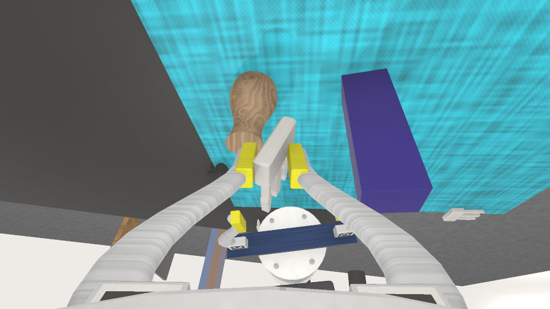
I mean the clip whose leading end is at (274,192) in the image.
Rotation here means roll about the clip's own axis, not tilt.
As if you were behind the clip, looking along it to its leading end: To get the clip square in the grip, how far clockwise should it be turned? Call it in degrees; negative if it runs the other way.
-23
